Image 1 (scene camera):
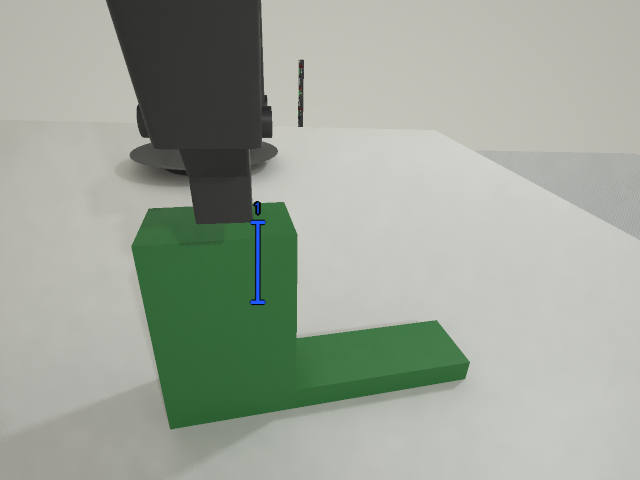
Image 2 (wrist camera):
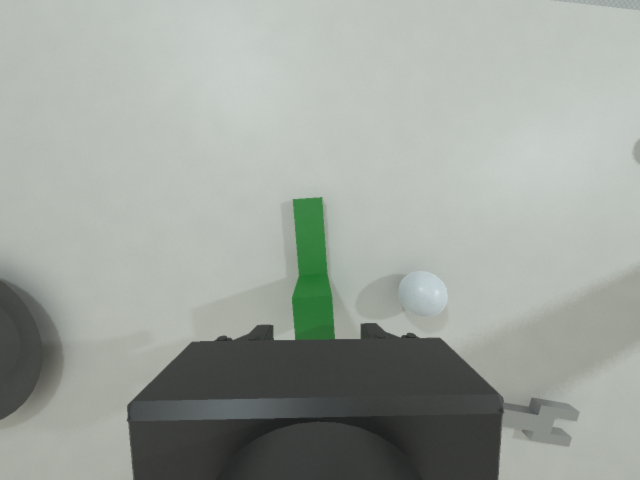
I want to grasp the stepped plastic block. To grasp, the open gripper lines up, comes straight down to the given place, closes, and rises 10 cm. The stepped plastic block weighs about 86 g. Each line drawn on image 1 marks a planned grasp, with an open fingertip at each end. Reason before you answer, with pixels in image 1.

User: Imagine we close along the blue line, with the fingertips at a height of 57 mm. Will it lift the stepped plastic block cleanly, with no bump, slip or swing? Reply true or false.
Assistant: Open fingertips: (257, 222) and (257, 302)
Way in: clear.
The fingers overlap it by 12 mm from their tips.
Width at the pads: 26 mm
Once gripped, the pads press on it about 5° from head-on.
Weight: about 86 g
Center of mass: (257, 324), 1 mm horizontally from the middle of where it's gripped
The pads can hold that.
Answer: true
